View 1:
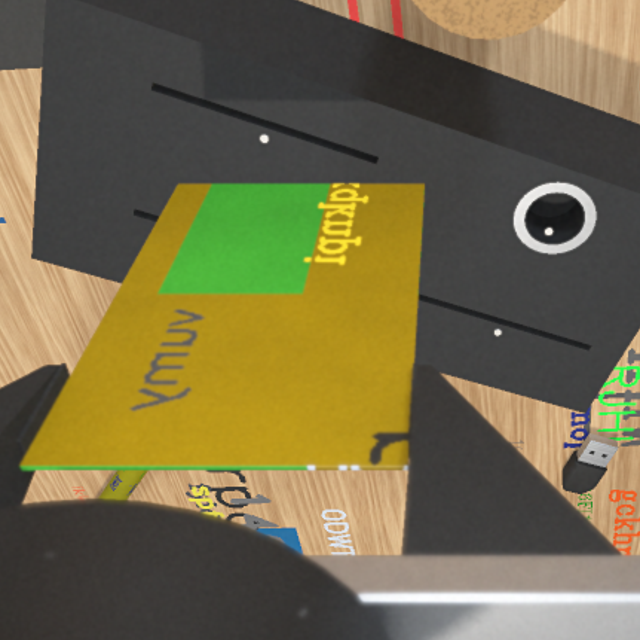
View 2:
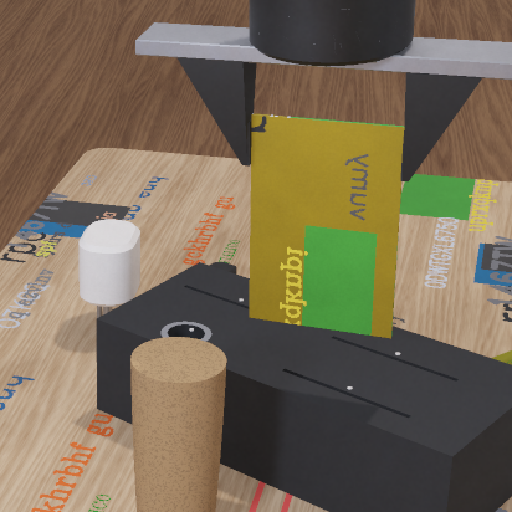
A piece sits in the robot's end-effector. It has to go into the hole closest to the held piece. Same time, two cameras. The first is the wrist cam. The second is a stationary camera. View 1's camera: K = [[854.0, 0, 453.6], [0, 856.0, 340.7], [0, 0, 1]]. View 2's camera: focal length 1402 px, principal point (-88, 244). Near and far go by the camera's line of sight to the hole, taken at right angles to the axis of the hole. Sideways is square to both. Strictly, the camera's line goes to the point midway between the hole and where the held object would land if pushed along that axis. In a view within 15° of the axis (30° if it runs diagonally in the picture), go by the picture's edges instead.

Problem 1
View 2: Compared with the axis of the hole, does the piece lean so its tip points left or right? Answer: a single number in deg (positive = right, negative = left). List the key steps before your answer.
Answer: Tip at (318, 327)
50 mm back along its center line: (323, 210)
If it were straight, that would be at (326, 208)
The difference has a component of 2.7 px left
At about 2.81 px/mm, that's 2.7 / 2.81 = 1.0 mm
Its tail end leans asin(1.0 / 50) = 1° that way, so its tip points right
So: 1
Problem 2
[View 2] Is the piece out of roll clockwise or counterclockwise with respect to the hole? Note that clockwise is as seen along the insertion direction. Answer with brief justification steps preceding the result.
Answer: Across its tip, its midline runs from (252, 317) to (387, 337)
Matched to the hole, that would run from (262, 308) to (379, 348)
So it's rolled about 20° counterclockwise
So: counterclockwise
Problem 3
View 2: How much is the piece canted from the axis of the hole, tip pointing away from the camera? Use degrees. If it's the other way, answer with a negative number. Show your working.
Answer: If it were straight, the piece would be seen about 62° from end-on
It's seen about 60° from end-on
Its tail end leans 62 - 60 = 2° towards the camera, so its tip points away from the camera
So: 2
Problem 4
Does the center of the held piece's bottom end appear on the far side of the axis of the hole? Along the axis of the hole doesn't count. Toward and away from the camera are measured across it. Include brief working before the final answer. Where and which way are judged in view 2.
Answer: View 2: tip at (318, 327), hole at (344, 392)
View 1: tip at (301, 185), hole at (267, 124)
Let g be the gap along the axis, d the offset away from view 2's camera, and s the offset to the right in view 2
s ≈ -11.1 mm
In view 2 it looks 23.9 mm out along the axis: 0.87 g + 0.5 d + 0.01 s = 23.9
In view 1 it looks 11.5 mm across the axis (right is positive): 0.61 d - 0.79 s = 11.5
Solving: g = 25.0 mm, d = 4.5 mm
So: yes
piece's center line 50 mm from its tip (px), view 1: (260, 318)
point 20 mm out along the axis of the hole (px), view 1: (251, 164)
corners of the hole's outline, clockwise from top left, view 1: (153, 82), (377, 156), (375, 163), (152, 90)
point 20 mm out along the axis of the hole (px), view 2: (347, 347)
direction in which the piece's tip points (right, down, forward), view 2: [0.09, 0.89, 0.44]
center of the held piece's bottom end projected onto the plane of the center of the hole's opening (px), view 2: (315, 384)
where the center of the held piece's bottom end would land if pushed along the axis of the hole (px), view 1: (317, 133)
